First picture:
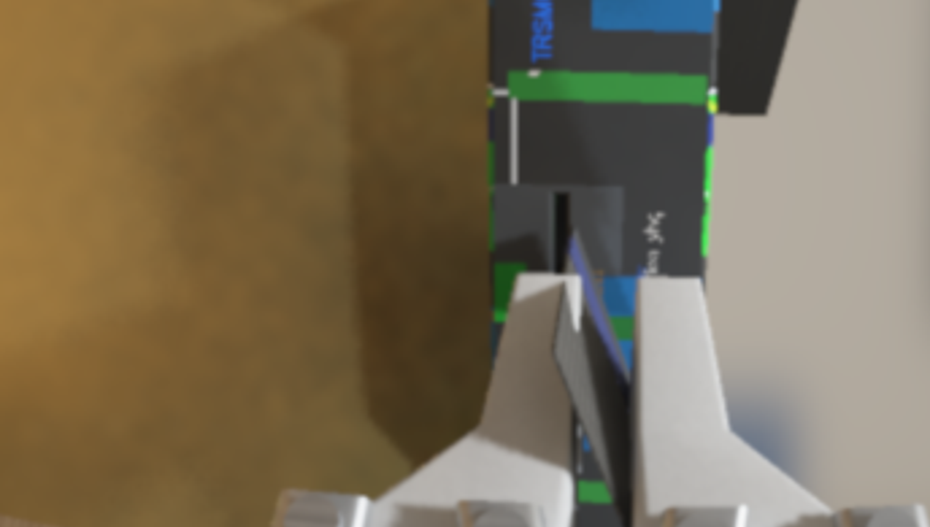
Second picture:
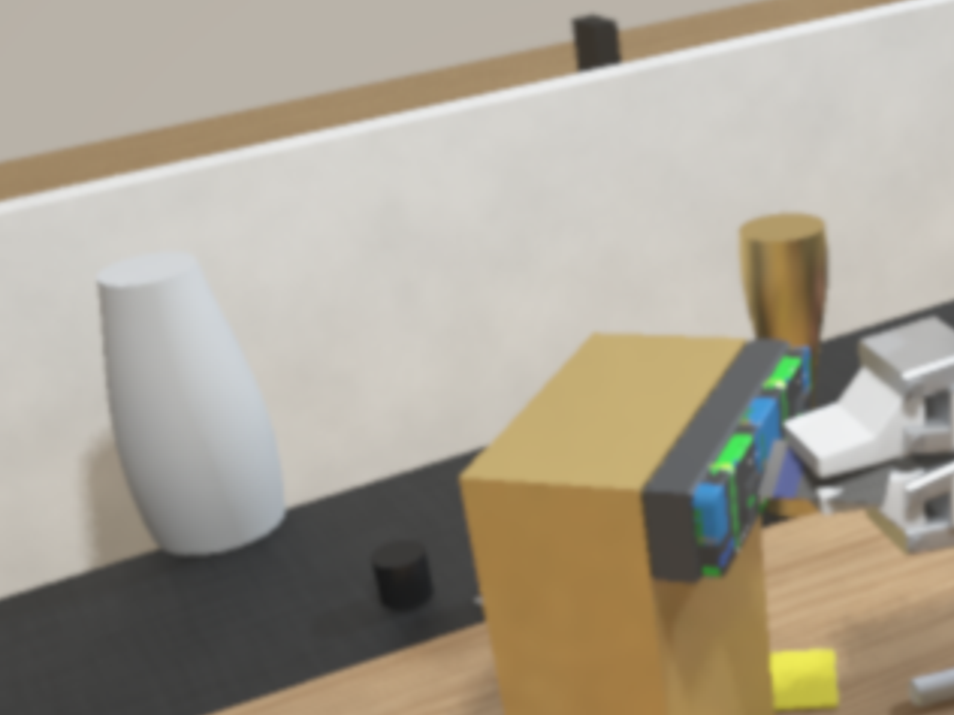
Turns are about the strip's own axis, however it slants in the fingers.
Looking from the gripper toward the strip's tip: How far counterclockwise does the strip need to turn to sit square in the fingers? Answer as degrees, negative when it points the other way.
-20
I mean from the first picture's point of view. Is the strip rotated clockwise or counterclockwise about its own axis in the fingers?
Counterclockwise
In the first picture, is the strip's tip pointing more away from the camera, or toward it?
Away
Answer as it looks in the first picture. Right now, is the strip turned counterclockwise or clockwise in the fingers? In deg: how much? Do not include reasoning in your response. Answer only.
20° counterclockwise
